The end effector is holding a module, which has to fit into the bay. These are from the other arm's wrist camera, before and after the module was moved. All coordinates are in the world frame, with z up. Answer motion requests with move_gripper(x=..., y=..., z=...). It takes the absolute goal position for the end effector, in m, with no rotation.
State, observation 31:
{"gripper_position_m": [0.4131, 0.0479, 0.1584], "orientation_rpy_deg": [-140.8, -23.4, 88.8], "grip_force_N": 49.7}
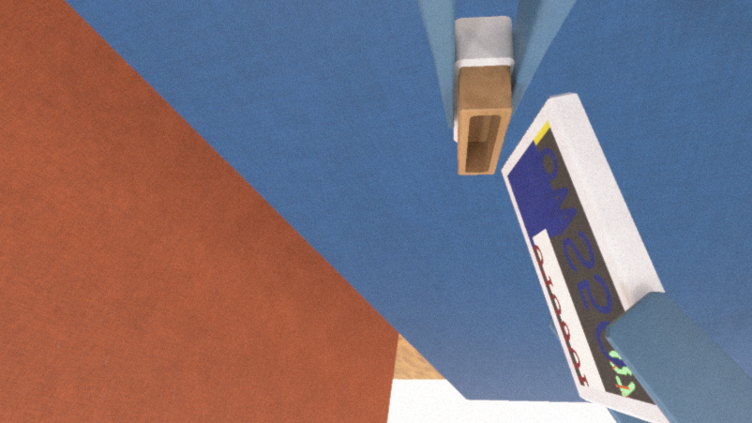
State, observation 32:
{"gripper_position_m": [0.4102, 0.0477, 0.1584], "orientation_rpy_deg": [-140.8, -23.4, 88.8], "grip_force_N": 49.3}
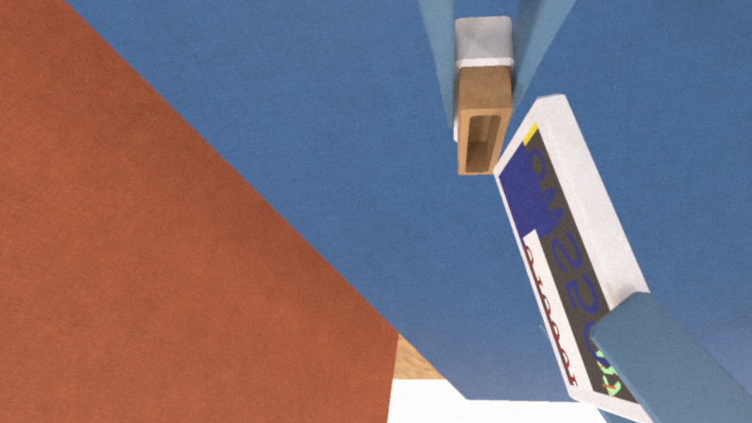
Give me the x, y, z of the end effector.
[0.4102, 0.0477, 0.1584]
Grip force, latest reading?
49.3 N
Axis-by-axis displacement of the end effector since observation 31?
[-0.0029, -0.0002, 0.0000]
